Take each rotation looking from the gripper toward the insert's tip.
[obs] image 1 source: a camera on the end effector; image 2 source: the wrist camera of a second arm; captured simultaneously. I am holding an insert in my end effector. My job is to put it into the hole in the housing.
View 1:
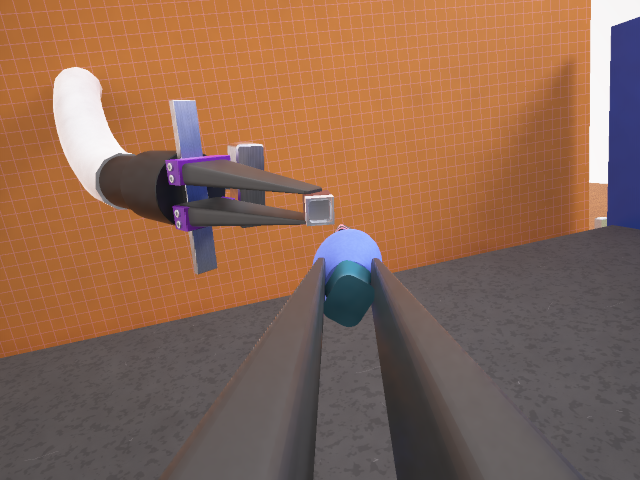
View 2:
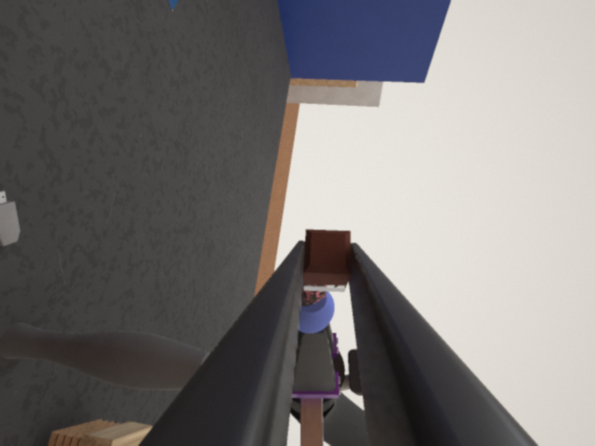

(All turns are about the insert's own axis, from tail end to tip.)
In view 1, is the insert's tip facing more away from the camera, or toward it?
away

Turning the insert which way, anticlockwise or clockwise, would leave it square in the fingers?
anticlockwise
